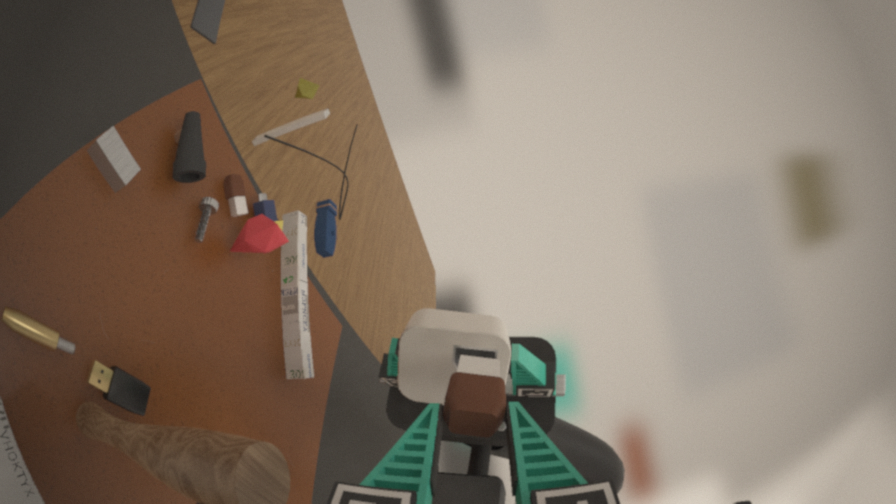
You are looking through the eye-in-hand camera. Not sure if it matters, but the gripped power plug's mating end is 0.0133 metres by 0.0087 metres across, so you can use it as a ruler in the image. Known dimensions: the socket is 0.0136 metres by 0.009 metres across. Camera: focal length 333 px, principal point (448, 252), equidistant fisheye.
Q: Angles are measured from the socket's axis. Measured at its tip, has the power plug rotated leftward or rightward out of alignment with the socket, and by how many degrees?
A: Rightward, 2°
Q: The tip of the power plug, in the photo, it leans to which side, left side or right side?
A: right
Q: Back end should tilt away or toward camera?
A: away
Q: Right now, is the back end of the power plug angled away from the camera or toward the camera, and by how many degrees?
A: Toward the camera, 2 degrees
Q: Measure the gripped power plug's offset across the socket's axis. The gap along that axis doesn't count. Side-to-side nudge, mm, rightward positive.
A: -1.6 mm
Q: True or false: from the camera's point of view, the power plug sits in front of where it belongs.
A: False
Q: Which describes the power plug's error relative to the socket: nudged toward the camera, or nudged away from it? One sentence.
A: It's nudged away from the camera.
